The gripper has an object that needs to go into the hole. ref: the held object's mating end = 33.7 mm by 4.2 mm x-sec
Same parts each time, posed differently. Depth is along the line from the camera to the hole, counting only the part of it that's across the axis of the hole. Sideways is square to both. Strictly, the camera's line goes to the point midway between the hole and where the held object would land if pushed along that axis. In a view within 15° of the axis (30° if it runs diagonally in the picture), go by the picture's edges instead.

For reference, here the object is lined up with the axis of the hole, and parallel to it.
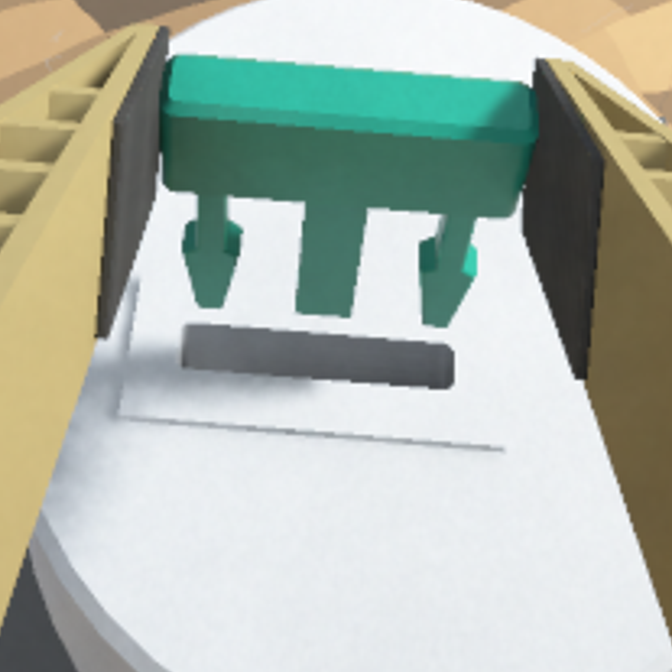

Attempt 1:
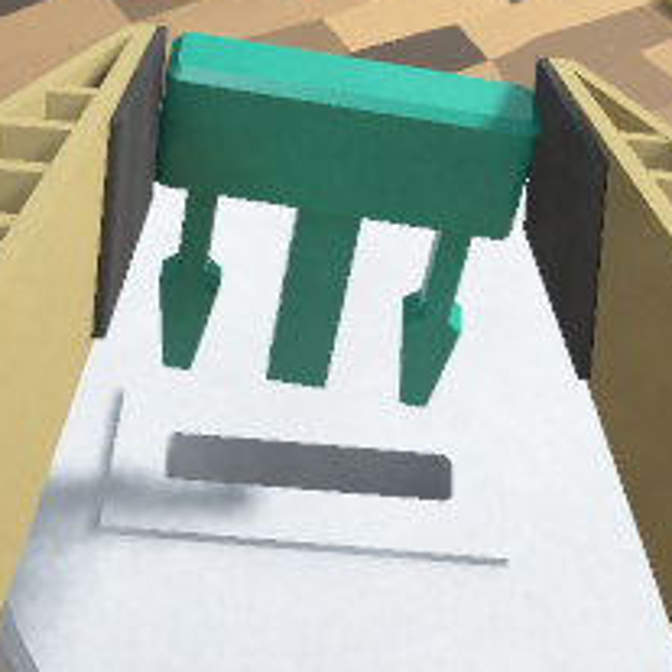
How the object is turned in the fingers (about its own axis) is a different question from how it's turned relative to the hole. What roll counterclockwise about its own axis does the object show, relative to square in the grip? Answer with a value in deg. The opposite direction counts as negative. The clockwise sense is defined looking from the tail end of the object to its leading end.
-1

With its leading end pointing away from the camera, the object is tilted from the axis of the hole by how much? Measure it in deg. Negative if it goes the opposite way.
-3
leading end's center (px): (296,370)
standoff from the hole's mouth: 19.2 mm

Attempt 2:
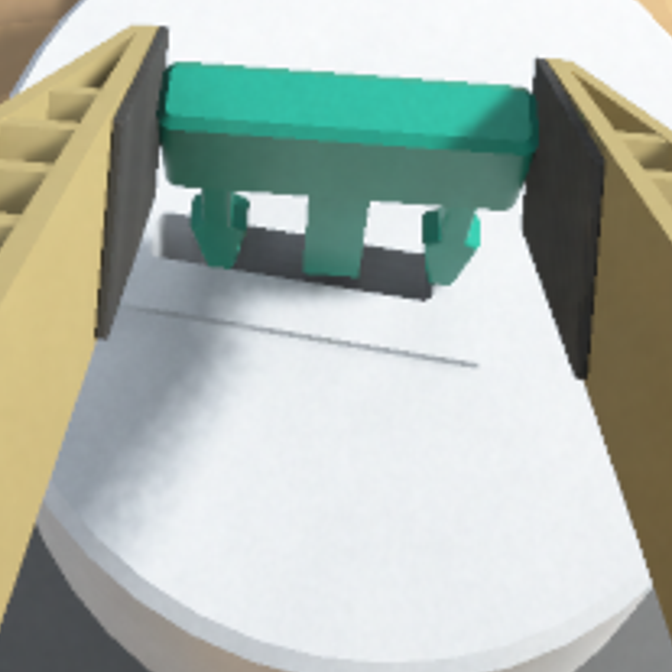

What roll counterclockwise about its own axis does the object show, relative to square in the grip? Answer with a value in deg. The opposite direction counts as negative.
0

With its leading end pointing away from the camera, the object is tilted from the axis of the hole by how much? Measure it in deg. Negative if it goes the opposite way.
5
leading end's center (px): (331,258)
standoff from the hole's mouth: 1.0 mm

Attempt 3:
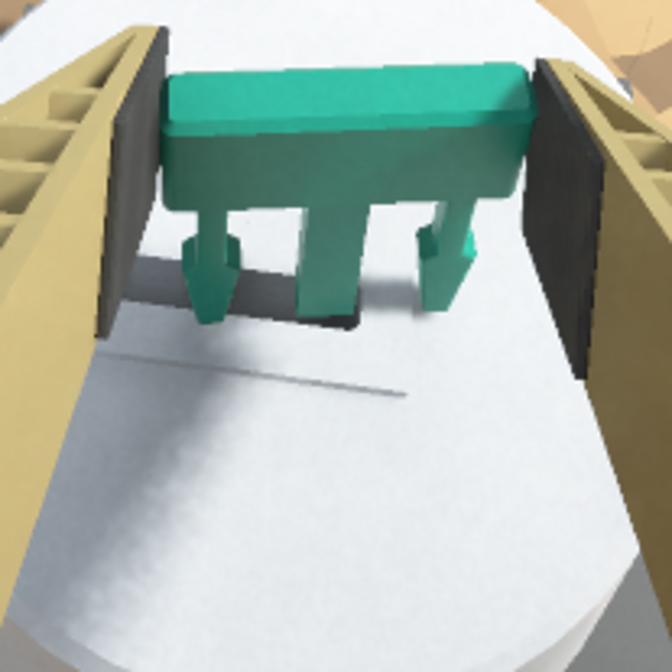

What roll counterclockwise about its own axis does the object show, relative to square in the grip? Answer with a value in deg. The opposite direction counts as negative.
8

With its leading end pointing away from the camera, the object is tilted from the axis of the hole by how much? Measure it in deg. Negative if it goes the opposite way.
0
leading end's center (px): (323,300)
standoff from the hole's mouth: 0.1 mm

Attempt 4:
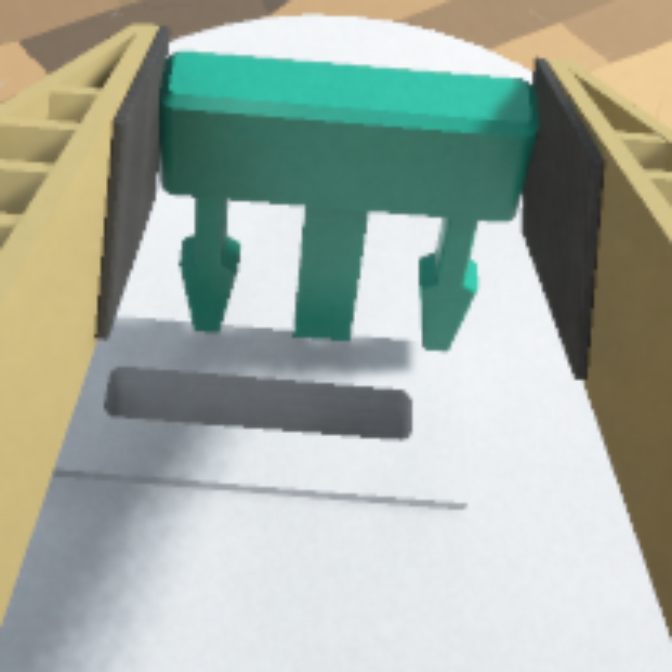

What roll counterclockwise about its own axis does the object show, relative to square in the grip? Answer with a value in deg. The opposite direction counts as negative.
0

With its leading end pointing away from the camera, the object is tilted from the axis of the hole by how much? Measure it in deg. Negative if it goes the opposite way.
0
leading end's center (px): (322,324)
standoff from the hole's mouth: 4.2 mm

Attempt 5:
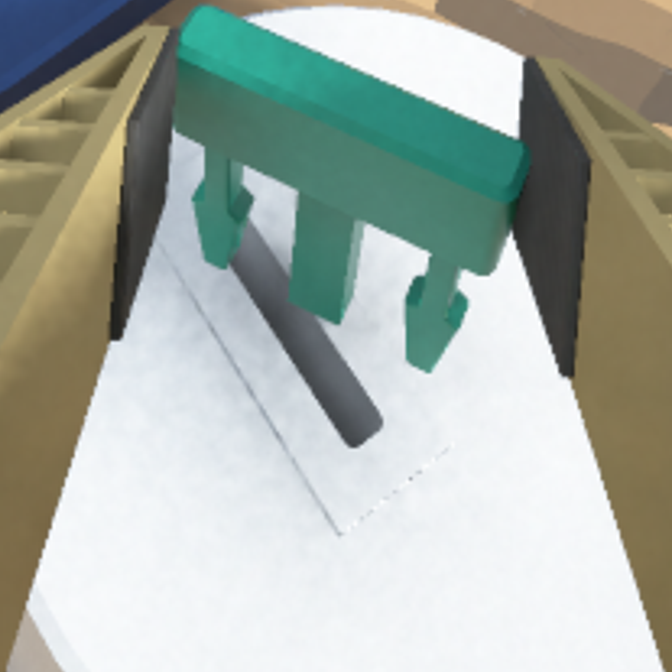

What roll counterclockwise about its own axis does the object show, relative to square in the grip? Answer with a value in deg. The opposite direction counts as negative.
-22
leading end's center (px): (320,300)
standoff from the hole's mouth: 11.1 mm

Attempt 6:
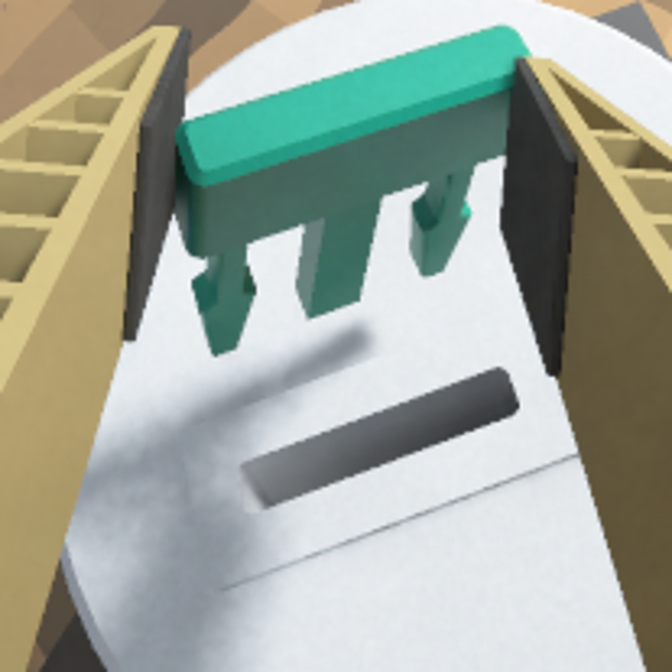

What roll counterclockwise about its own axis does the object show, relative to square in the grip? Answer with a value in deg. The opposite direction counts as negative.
25
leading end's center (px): (326,296)
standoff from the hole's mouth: 14.7 mm

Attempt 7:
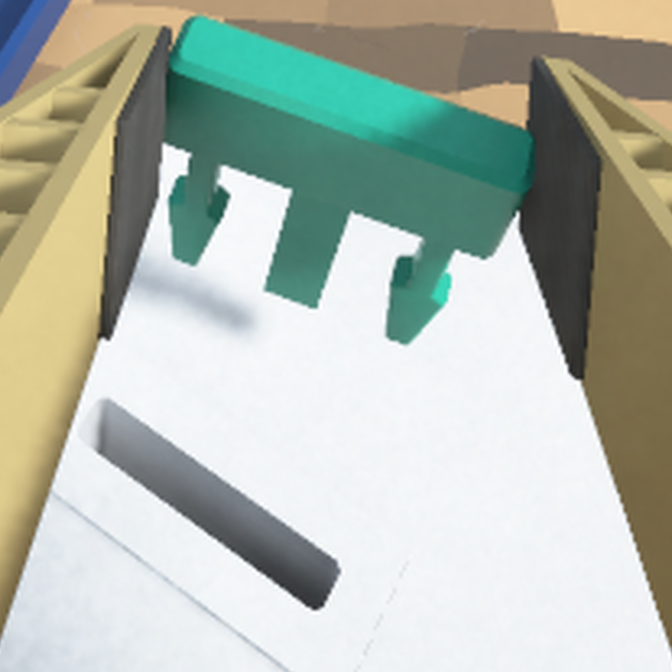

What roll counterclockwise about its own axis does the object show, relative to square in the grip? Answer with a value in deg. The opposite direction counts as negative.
-13

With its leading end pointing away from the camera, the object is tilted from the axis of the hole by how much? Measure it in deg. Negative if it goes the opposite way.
1
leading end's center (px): (294,285)
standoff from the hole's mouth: 18.6 mm
